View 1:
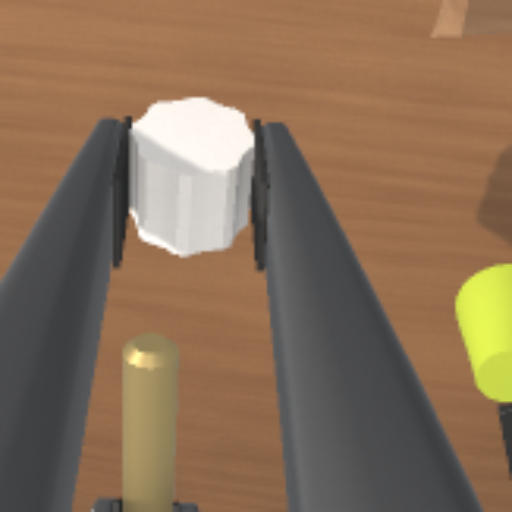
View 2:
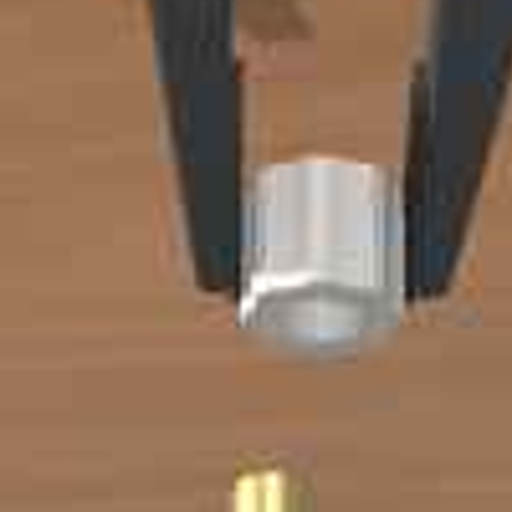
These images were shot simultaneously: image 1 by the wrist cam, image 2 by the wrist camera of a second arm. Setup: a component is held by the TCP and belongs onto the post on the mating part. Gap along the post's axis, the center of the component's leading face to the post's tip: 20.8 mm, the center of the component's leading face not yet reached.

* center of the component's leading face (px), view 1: (188, 216)
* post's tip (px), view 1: (150, 343)
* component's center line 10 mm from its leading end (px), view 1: (191, 159)
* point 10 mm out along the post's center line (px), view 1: (151, 284)
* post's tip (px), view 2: (272, 486)
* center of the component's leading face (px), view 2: (322, 320)
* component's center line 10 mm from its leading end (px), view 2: (323, 232)
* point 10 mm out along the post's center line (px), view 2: (272, 400)
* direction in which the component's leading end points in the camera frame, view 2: [-0.05, 0.96, -0.27]
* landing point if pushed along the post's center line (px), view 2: (325, 492)
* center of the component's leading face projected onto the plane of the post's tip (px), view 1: (184, 341)
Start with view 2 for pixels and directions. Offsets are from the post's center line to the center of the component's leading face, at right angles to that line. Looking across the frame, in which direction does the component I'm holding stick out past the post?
To the right.
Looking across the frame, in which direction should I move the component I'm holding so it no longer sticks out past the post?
To the left.
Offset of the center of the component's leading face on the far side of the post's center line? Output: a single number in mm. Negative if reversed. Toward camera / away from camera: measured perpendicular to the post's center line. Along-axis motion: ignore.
0.9
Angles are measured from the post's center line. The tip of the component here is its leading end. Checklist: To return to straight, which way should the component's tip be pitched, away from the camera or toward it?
The tip should be pitched 14° toward the camera.
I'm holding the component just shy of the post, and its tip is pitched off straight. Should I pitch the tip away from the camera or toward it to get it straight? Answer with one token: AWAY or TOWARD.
TOWARD
